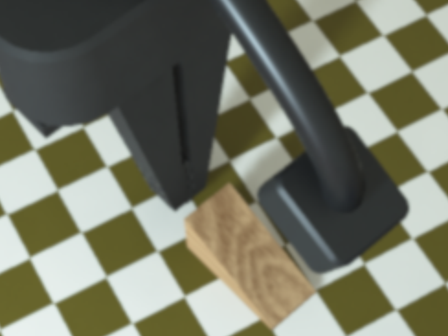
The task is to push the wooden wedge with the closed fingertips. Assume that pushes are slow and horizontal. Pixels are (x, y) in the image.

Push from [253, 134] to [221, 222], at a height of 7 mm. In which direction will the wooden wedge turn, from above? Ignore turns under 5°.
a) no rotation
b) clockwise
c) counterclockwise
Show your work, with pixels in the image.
In the image, it goes mostly down.
The center of mass is at [239, 249].
The push's line passes left of the center of mass.
Pushing down, left of the center of mass, turns it counterclockwise.
Answer: c
